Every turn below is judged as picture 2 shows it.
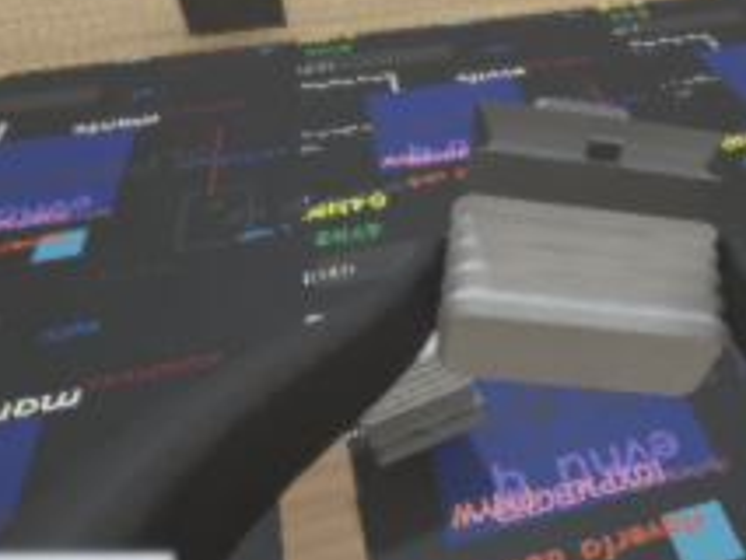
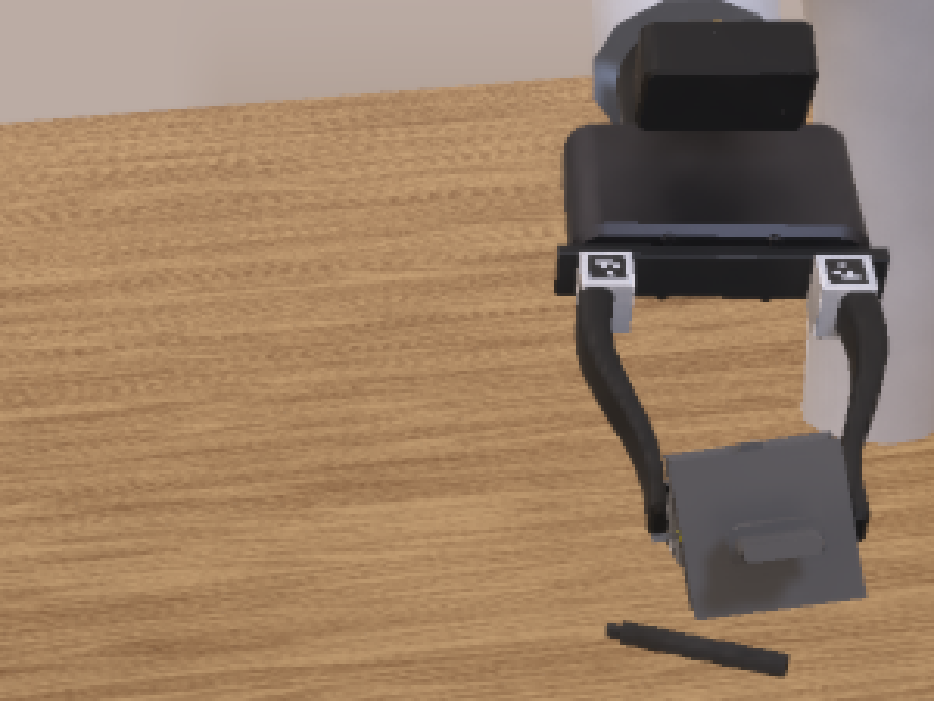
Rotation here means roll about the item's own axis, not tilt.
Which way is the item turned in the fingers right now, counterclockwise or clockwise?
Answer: Counterclockwise
